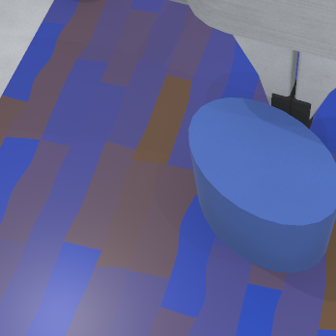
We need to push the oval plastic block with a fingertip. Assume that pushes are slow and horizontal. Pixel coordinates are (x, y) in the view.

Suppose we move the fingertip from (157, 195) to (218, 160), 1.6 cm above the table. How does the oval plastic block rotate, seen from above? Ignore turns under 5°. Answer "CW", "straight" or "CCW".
CW
